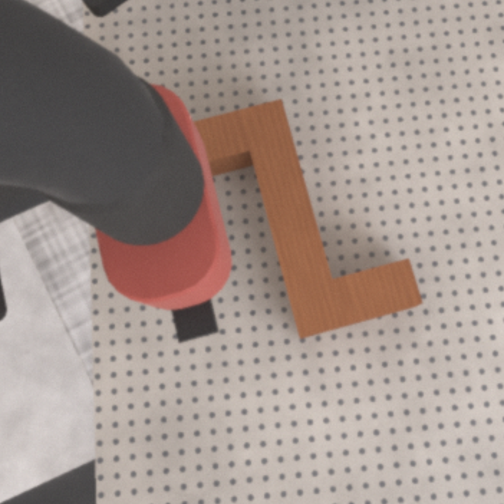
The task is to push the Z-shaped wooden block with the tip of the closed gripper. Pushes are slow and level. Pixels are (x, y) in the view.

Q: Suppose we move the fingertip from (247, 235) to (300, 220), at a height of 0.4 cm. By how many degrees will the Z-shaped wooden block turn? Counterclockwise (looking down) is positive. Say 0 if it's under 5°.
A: 0
